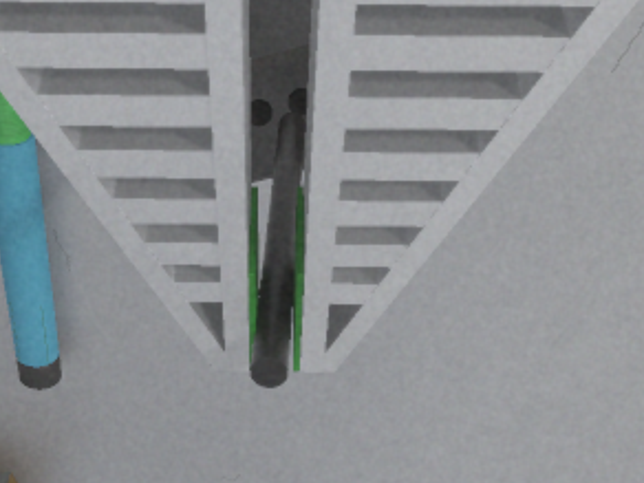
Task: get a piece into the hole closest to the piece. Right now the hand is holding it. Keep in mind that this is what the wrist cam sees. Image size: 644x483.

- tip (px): [292, 125]
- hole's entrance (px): [301, 102]
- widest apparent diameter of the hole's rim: 28 px
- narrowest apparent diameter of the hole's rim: 27 px
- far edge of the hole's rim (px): [301, 115]
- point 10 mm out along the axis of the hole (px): [301, 127]
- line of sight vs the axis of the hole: 24°
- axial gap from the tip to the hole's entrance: 9.4 mm
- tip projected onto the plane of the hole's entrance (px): [292, 101]

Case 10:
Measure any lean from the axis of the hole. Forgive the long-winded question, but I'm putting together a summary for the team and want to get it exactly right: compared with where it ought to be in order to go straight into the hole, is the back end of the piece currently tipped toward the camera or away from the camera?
Toward

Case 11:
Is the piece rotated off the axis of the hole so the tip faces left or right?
right

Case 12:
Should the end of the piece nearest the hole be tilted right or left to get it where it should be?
left

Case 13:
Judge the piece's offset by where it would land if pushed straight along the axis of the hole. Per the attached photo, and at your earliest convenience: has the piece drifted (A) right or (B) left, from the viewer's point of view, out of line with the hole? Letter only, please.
B
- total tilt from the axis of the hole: 3°
